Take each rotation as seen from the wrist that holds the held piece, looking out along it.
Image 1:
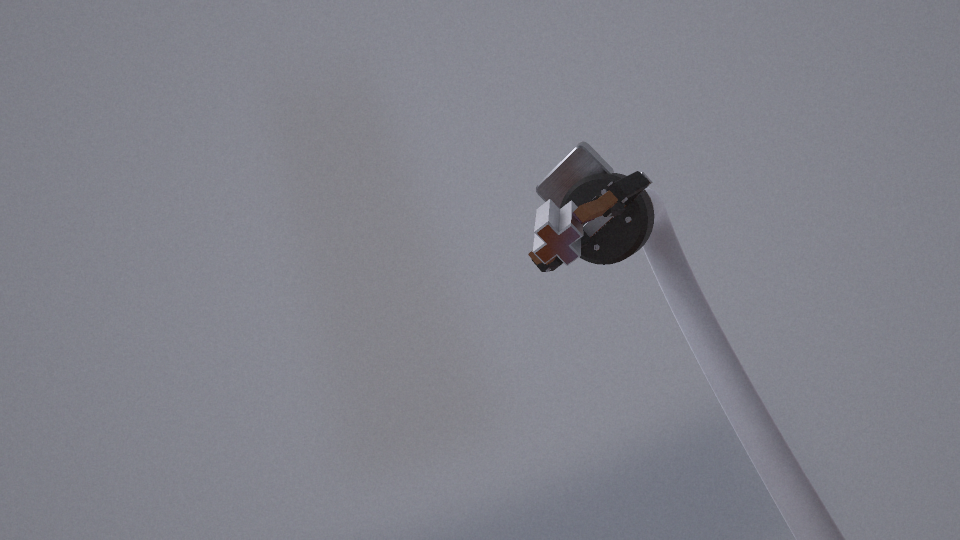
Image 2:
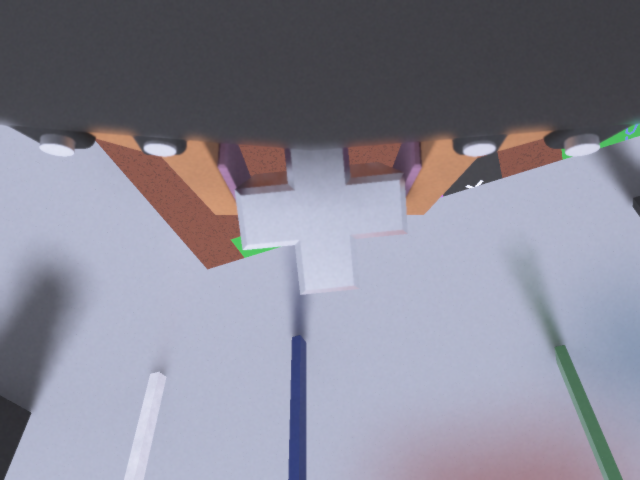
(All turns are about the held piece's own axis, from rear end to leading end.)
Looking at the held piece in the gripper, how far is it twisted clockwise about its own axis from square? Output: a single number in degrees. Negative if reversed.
-6
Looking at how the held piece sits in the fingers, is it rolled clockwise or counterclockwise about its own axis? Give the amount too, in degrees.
6 degrees counterclockwise
